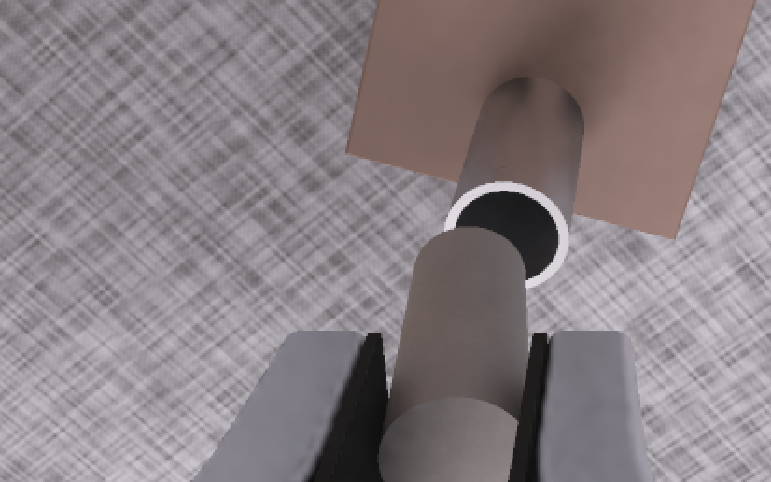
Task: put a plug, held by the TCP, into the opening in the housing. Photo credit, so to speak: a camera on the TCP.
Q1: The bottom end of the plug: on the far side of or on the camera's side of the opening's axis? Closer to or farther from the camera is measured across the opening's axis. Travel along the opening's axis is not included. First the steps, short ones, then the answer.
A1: Leading end at (469, 275), opening at (506, 237)
Gap along the axis ≈ 31.2 mm
Pushed straight in, it lands at (498, 163)
Its miss has a component of 69.9 px towards the camera
Scale that way ≈ 6.15 px/mm
Offset = 69.9 / 6.15 = 11.4 mm
=> camera's side
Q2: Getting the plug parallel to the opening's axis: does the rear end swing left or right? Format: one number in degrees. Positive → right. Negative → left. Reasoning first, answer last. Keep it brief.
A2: Leading end at (469, 275)
30 mm back along its center line: (458, 425)
If it were straight, that would be at (431, 422)
The difference has a component of 27.3 px right
At about 9.77 px/mm, that's 27.3 / 9.77 = 2.8 mm
Its rear end leans asin(2.8 / 30) = 5° that way, so its leading end points left
=> -5
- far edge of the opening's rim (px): (495, 281)
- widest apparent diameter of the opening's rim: 105 px
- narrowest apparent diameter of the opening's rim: 91 px
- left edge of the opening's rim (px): (455, 225)
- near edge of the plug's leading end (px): (480, 227)
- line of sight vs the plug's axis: 31°
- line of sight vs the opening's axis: 29°
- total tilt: 5°
